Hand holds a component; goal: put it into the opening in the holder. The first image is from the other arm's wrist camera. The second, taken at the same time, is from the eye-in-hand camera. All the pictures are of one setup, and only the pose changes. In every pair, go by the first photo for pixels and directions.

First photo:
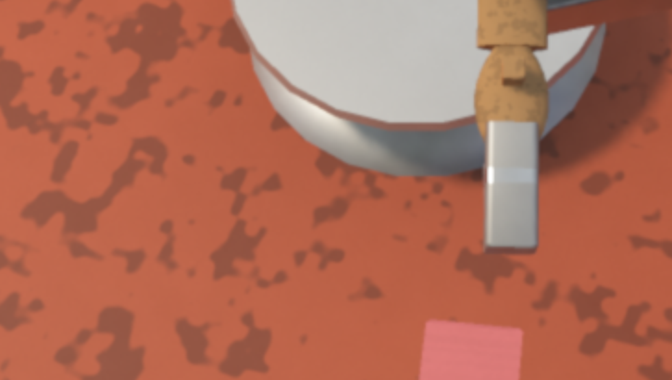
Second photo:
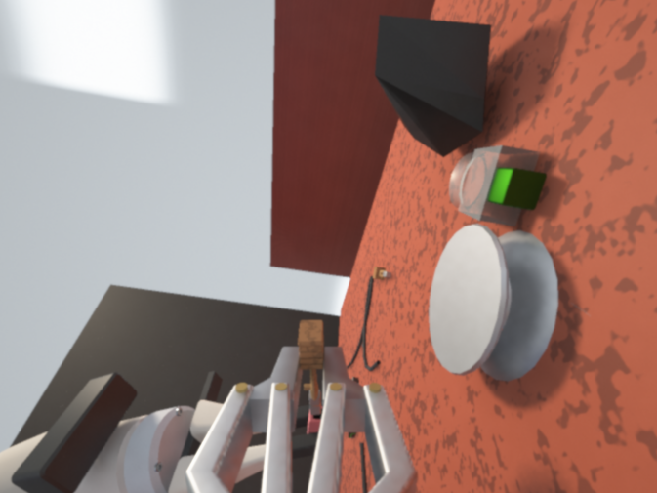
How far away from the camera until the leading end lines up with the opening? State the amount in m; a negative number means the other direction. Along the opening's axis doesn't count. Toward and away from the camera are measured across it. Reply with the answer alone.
0.0021

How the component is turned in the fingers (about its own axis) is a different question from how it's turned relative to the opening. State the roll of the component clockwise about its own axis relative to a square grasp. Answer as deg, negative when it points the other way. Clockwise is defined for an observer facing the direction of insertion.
-0.2

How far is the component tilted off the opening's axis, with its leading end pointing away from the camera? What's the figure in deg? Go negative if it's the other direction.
7.0

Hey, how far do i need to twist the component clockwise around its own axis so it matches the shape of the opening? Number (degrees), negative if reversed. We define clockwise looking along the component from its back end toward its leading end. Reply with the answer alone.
0.0

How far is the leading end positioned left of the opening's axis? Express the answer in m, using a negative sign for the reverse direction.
-0.0030

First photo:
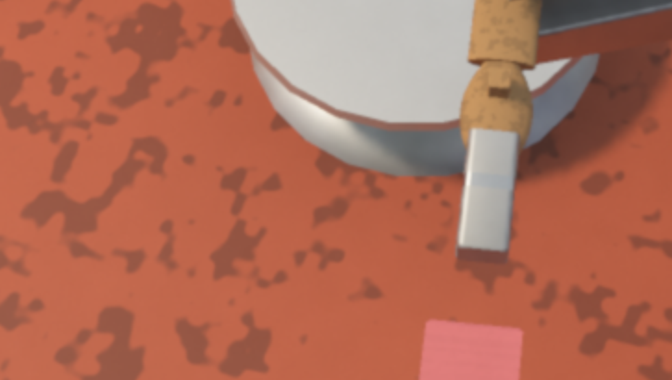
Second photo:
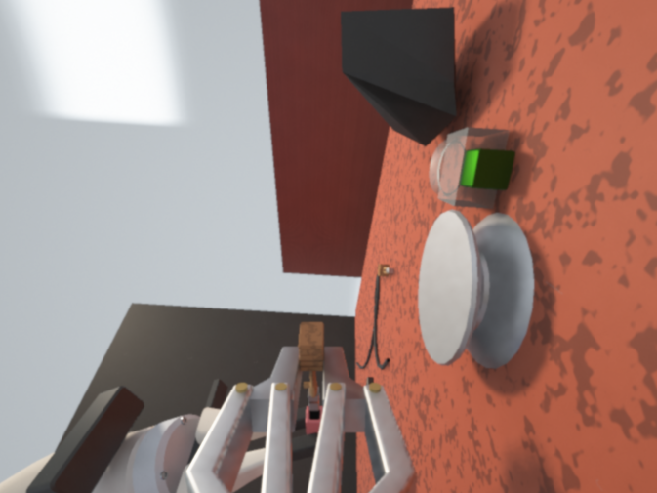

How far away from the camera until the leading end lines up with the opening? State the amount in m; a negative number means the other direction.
0.0000

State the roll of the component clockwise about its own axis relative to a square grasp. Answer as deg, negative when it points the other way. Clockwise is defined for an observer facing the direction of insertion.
0.0

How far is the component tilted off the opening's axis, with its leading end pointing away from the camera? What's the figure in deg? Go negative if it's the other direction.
0.0

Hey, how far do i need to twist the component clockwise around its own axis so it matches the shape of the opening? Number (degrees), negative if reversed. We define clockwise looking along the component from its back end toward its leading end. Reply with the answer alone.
0.0

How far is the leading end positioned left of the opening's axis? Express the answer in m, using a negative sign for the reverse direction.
0.0000
